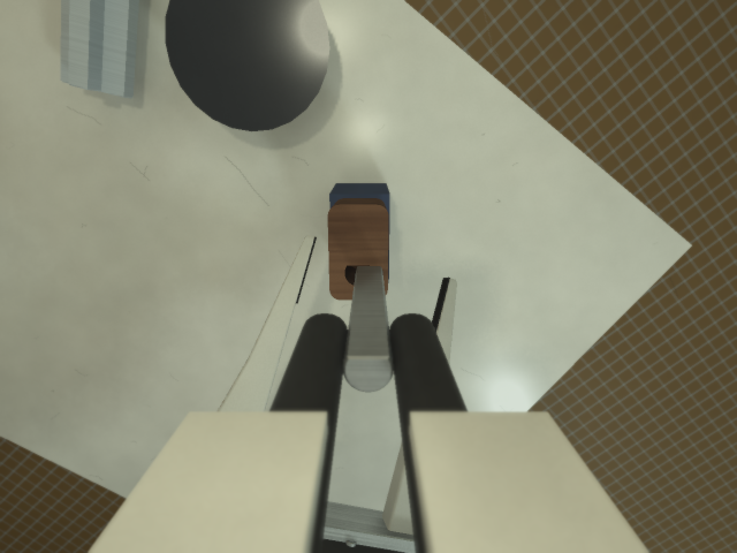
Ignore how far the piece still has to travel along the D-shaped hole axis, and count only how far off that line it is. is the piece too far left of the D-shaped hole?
no
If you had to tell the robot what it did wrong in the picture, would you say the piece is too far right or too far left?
I'd say it's too far right.
